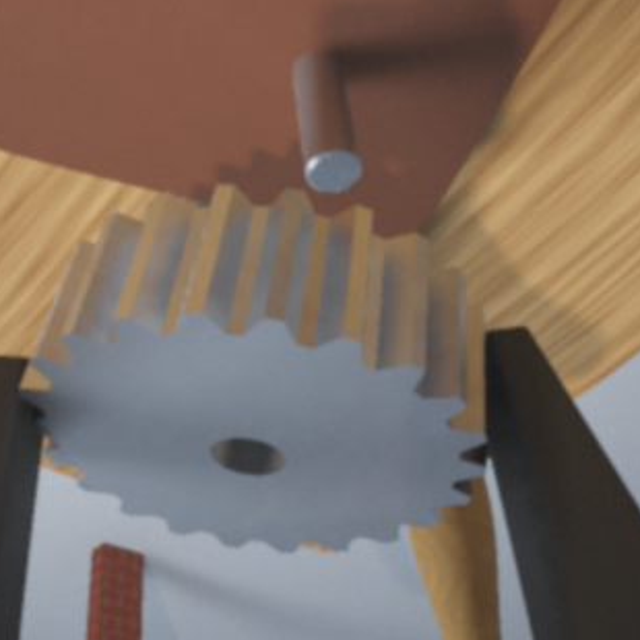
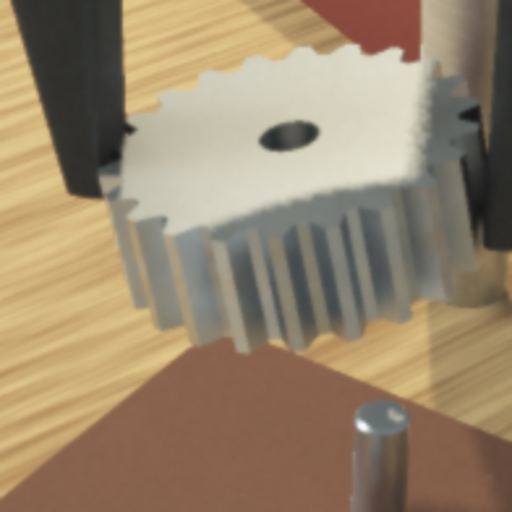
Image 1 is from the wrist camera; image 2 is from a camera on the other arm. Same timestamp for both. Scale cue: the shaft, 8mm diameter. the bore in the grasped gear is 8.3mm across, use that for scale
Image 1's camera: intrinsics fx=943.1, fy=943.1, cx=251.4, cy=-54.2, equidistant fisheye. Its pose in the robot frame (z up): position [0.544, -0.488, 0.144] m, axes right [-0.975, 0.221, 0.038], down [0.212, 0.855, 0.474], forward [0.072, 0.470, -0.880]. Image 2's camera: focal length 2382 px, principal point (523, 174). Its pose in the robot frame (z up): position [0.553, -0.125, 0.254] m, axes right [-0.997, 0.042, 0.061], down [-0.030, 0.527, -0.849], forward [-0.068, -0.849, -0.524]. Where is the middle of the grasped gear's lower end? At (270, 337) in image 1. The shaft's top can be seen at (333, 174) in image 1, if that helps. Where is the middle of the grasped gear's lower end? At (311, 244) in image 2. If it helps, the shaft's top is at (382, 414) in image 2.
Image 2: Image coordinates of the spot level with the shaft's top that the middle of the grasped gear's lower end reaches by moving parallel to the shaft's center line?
(308, 407)

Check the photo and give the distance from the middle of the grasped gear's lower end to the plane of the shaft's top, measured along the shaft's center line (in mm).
28.0 mm

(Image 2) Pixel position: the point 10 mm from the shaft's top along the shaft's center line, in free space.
(384, 357)

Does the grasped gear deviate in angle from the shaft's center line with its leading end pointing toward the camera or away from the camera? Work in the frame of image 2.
toward

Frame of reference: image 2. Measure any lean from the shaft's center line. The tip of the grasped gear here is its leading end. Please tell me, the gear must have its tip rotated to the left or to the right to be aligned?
To the left.

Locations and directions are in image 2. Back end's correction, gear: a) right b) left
a

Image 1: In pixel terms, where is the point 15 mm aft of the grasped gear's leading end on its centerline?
(251, 441)

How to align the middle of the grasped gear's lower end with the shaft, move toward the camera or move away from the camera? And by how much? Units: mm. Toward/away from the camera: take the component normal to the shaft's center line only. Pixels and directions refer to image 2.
toward, 1.3 mm

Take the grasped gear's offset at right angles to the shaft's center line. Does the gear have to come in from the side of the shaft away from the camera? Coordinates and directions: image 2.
Yes

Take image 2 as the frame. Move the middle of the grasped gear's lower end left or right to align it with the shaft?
right

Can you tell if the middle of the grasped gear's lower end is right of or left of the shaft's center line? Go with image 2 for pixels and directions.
left

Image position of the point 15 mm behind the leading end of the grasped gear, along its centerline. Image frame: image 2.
(292, 149)

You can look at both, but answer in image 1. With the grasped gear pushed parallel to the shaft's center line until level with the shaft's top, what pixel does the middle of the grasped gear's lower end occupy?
(259, 182)

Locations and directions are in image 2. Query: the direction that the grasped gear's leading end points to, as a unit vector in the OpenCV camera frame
[0.13, 0.85, 0.51]

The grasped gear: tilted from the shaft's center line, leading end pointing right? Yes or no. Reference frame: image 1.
yes

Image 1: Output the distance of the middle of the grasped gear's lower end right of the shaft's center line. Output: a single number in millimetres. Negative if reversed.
-10.6

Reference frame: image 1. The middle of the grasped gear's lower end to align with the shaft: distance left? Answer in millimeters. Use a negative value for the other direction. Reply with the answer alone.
-10.6
